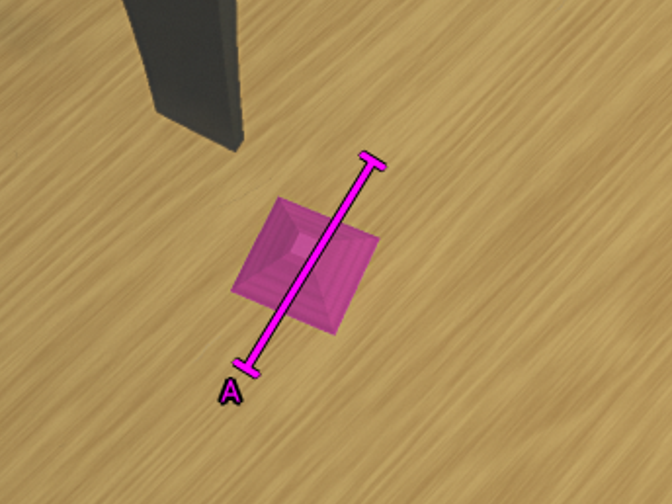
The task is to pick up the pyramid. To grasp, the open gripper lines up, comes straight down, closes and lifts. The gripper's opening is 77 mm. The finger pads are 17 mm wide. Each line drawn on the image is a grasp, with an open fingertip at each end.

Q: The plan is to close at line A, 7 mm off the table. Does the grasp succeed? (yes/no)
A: no
